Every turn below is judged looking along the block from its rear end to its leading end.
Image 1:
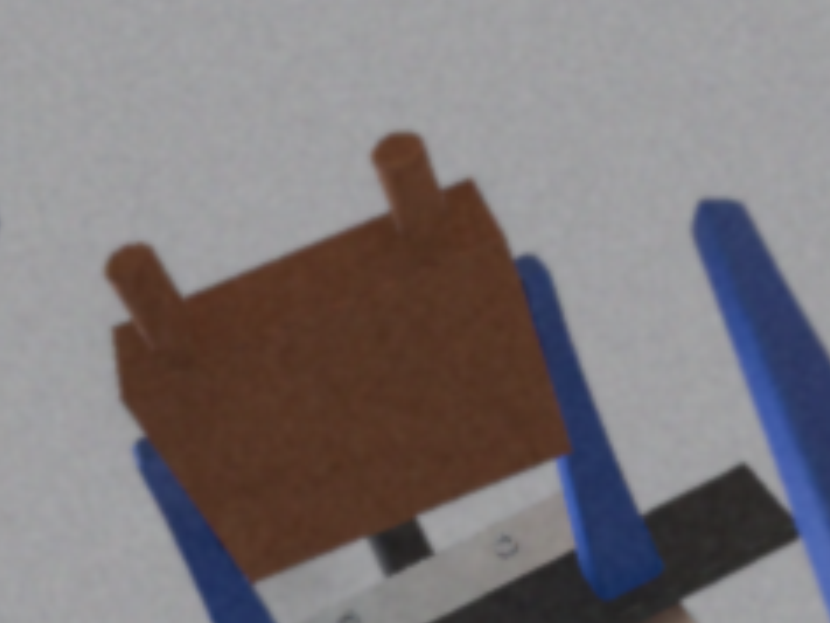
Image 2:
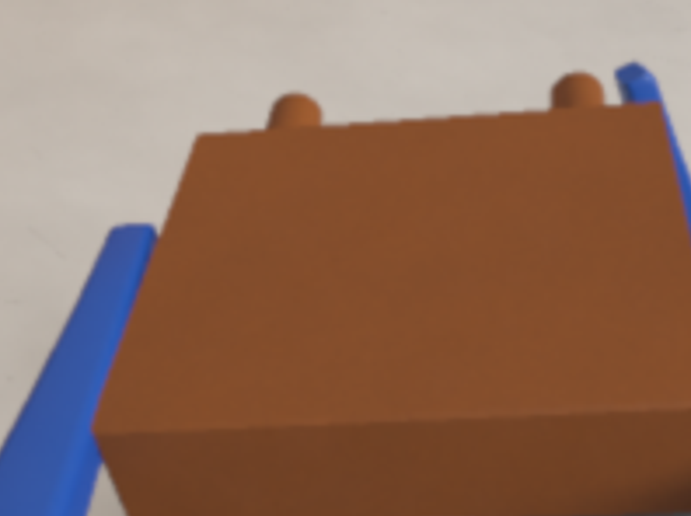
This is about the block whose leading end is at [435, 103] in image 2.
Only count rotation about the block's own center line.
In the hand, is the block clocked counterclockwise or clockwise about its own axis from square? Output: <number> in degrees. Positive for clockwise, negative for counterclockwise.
-7
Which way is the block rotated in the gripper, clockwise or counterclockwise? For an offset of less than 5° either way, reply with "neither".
counterclockwise
